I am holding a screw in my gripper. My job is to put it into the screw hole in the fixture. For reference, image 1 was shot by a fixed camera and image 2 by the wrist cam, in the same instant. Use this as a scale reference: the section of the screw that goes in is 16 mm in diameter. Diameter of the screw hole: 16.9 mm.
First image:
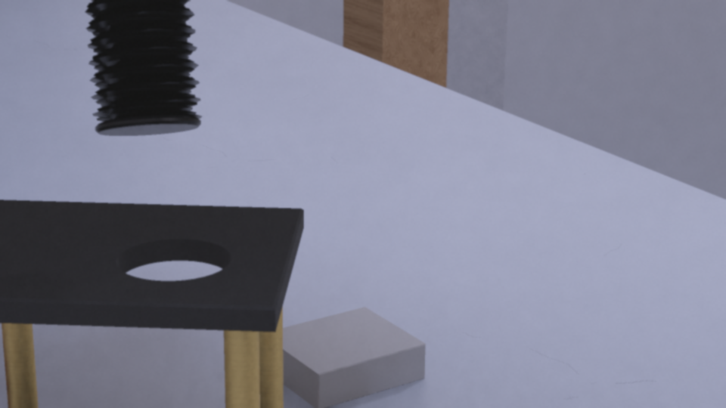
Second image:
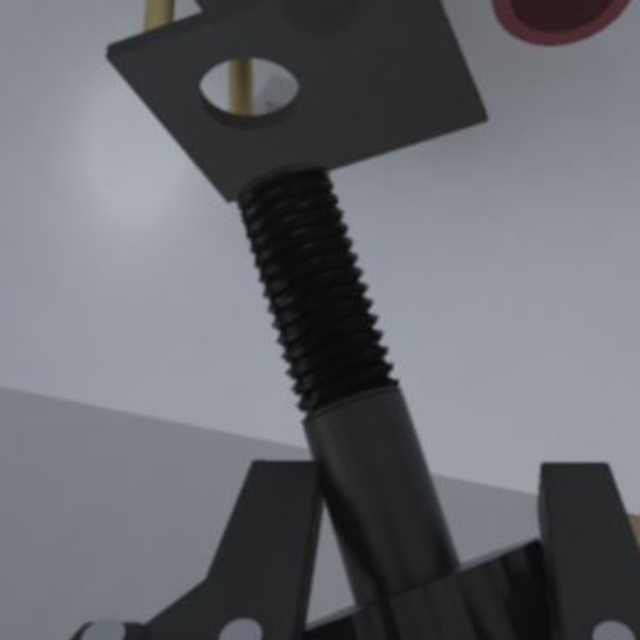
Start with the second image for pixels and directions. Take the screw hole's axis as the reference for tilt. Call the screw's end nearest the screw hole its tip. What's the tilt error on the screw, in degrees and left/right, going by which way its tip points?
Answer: 14° left

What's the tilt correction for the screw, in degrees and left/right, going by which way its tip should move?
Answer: 14° right

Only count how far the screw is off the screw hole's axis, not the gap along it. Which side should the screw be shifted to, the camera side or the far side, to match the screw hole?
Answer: The camera side, 1.7 mm.

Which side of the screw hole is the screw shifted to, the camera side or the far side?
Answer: The far side, 1.7 mm.

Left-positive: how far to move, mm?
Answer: 5.0 mm

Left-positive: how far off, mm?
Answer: -5.0 mm

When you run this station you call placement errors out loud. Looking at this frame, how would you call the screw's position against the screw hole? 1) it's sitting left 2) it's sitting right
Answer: 2

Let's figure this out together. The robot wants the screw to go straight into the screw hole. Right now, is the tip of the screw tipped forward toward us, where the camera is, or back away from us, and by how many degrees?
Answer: Forward toward us, 17 degrees.
